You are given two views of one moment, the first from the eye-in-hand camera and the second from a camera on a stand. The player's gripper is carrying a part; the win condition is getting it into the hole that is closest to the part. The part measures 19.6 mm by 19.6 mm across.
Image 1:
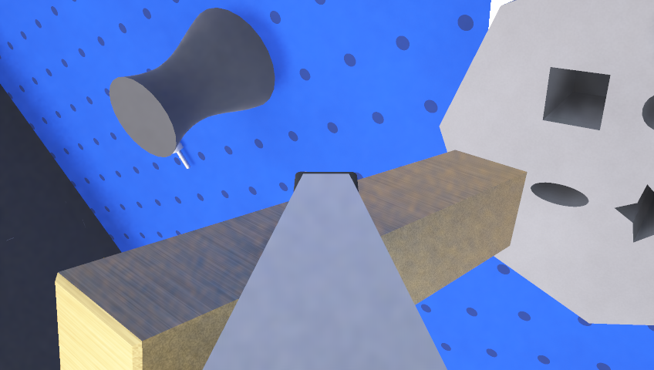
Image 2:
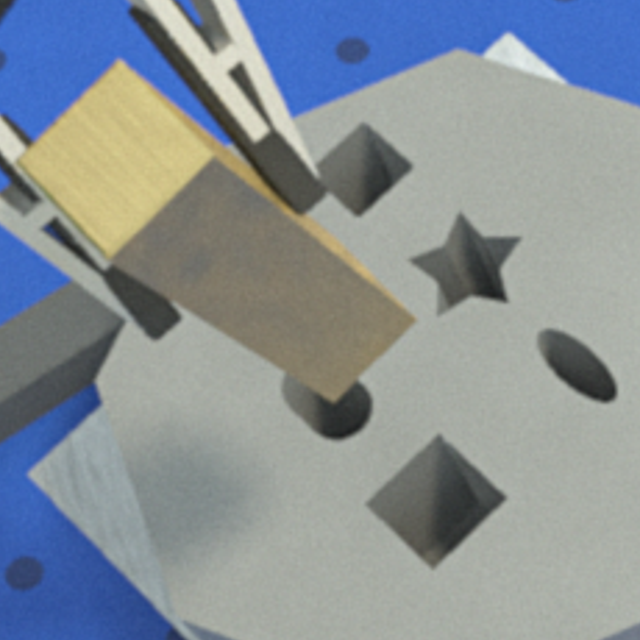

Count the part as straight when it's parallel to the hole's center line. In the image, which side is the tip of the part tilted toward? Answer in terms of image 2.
Right
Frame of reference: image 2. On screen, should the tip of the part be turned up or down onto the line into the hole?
down
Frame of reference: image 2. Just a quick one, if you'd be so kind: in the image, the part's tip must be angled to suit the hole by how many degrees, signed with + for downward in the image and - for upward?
+11°
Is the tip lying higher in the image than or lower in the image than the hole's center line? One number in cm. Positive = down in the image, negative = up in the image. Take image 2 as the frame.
-0.17
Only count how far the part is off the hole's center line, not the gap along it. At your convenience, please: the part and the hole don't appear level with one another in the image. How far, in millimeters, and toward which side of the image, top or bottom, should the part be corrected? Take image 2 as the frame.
Toward the bottom, 1.7 mm
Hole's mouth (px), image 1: (575, 98)
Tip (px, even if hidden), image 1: (483, 196)
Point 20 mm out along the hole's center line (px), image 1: (558, 114)
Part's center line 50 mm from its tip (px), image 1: (363, 250)
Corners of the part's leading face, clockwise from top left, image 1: (458, 152), (524, 173), (509, 241), (446, 216)
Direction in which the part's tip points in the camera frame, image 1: [0.66, -0.20, 0.73]
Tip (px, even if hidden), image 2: (338, 322)
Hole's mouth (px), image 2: (436, 501)
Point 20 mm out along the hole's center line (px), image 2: (413, 465)
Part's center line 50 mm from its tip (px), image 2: (244, 254)
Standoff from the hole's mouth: 8.47 cm
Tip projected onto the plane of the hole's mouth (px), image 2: (442, 492)
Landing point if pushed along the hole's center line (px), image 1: (575, 104)
